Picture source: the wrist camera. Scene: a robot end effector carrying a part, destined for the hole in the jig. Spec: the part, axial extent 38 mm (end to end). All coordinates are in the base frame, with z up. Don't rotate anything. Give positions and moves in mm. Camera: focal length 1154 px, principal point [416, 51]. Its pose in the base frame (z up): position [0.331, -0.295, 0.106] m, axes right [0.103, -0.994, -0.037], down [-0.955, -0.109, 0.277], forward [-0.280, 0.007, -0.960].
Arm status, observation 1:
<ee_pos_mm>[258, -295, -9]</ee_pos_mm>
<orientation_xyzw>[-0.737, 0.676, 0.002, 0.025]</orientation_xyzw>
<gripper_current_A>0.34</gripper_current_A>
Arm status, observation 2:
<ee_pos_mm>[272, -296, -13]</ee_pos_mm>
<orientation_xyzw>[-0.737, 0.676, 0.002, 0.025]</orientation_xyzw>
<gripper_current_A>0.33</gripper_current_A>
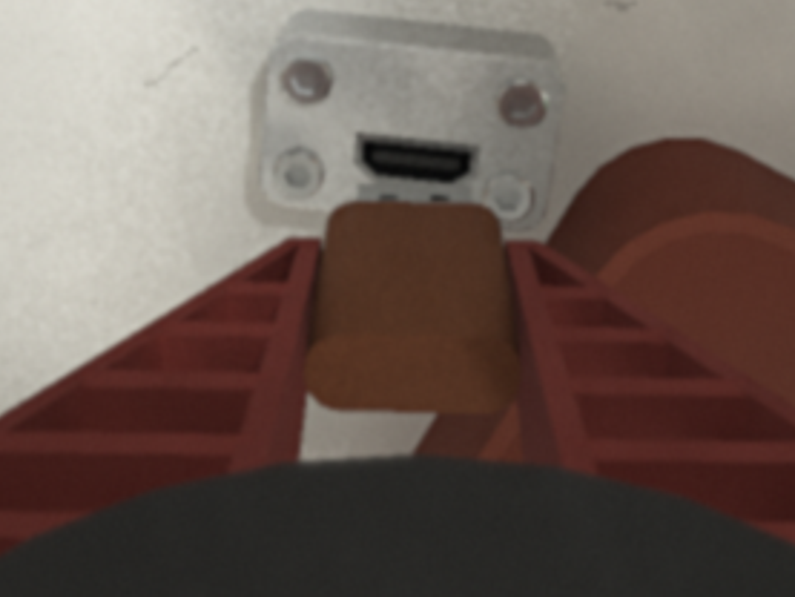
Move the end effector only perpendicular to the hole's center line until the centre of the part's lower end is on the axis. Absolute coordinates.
[274, -296, -13]
